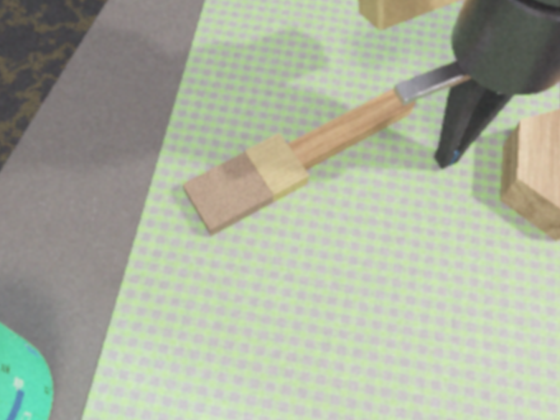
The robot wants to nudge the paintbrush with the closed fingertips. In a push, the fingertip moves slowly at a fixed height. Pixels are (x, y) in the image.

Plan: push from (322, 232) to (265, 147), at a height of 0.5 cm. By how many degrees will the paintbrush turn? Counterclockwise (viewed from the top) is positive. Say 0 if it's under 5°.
-24
